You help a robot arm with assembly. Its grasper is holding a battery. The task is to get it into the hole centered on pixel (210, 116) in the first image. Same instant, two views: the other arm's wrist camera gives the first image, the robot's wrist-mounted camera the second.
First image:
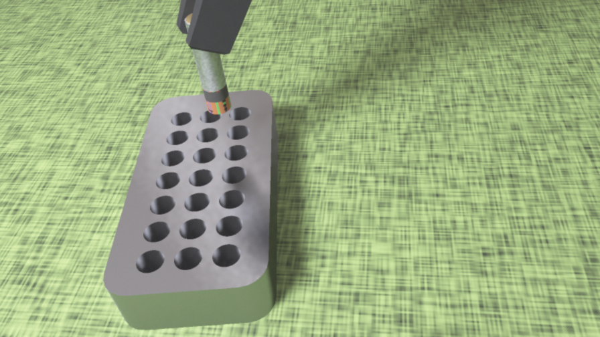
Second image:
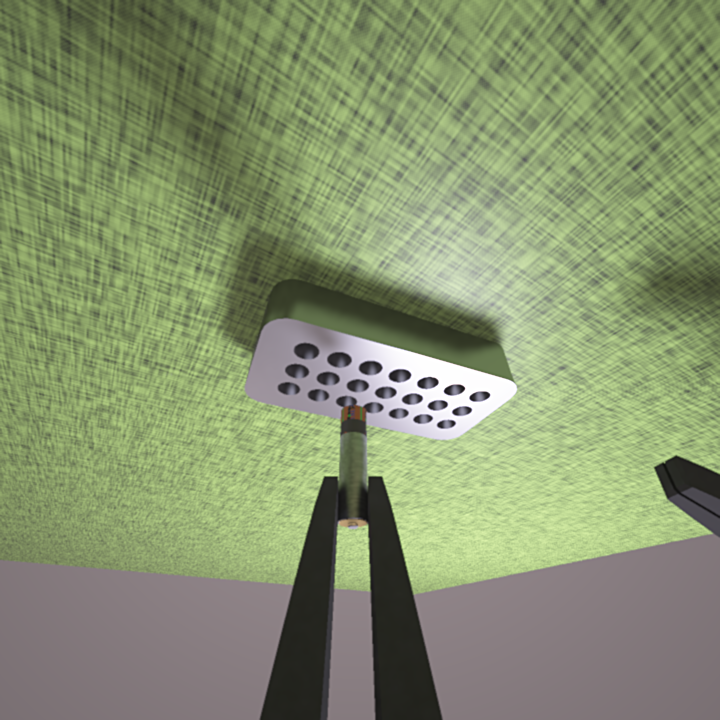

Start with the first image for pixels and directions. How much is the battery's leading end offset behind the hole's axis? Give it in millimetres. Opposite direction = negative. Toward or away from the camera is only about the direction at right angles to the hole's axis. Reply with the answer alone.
-25.2
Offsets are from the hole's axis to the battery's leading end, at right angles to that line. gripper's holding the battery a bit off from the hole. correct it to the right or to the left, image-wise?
to the left
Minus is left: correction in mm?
-5.1 mm
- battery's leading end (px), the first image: (219, 107)
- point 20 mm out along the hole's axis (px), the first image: (202, 83)
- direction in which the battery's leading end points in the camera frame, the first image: [0.09, 0.72, 0.68]
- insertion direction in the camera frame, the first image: [0.09, 0.72, 0.68]
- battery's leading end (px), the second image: (353, 411)
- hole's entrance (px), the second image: (297, 371)
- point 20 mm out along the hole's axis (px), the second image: (292, 409)
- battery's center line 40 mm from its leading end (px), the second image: (352, 511)
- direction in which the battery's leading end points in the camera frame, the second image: [0.00, -0.77, 0.64]
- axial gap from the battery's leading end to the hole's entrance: 21.6 mm
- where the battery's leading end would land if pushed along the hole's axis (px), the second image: (353, 369)
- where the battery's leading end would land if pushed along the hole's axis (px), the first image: (228, 144)
